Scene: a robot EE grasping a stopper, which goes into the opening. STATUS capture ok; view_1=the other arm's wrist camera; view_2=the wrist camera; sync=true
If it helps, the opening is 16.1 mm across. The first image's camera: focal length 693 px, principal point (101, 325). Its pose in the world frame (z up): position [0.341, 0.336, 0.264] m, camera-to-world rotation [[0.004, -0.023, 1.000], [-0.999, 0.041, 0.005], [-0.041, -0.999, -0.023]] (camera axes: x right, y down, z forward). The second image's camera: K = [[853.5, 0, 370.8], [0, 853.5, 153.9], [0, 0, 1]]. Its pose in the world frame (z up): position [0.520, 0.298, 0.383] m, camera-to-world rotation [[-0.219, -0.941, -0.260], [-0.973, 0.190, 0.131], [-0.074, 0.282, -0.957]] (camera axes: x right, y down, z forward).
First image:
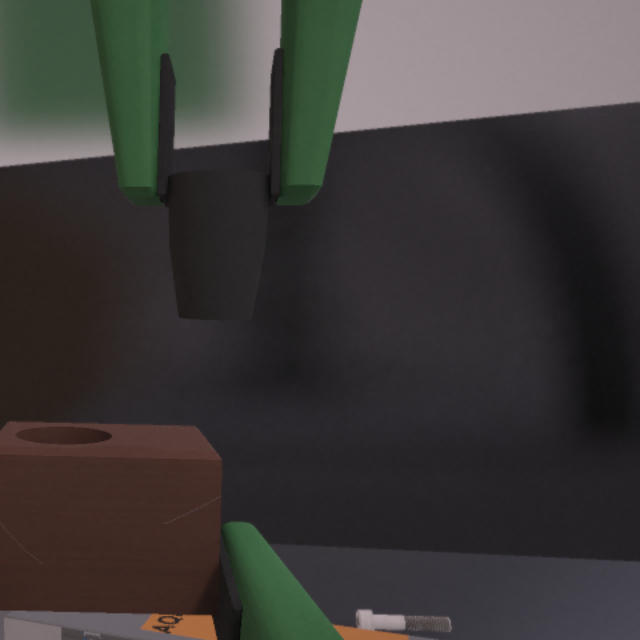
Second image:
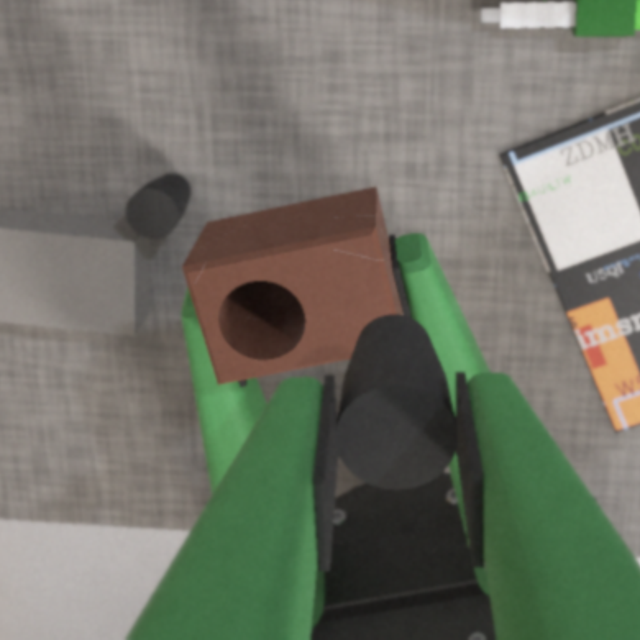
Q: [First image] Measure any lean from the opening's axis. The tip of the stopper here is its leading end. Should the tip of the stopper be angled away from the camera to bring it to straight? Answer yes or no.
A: no

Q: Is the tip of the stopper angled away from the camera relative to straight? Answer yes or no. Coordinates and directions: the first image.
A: yes

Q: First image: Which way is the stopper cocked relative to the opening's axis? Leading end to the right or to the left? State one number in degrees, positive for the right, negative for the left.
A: 0

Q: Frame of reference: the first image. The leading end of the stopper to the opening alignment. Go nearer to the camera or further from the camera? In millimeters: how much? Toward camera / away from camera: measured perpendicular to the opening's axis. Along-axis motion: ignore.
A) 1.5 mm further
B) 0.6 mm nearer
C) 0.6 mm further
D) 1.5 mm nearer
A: D

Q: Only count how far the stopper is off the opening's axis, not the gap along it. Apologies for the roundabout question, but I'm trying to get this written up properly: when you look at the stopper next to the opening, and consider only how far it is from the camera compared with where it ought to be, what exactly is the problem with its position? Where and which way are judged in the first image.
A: It's too far from the camera

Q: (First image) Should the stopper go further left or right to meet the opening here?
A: left

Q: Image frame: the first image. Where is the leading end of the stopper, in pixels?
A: (214, 318)

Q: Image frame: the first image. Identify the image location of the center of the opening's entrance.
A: (64, 434)

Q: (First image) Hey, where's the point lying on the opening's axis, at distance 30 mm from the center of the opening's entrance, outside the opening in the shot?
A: (68, 253)

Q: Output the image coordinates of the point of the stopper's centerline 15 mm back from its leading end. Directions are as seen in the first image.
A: (217, 226)

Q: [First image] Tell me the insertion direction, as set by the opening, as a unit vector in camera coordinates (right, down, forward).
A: [-0.02, 1.00, 0.02]

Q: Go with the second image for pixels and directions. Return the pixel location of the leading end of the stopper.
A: (393, 347)

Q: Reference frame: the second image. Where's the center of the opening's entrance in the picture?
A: (262, 320)

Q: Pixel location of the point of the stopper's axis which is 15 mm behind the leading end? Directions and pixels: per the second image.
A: (395, 403)

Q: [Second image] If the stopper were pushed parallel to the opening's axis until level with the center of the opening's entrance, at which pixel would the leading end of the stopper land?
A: (392, 293)

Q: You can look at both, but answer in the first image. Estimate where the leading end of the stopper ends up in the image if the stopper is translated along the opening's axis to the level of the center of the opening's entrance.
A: (211, 438)

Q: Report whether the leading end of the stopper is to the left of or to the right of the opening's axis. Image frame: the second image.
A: Right

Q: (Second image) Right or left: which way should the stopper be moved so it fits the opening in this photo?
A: left
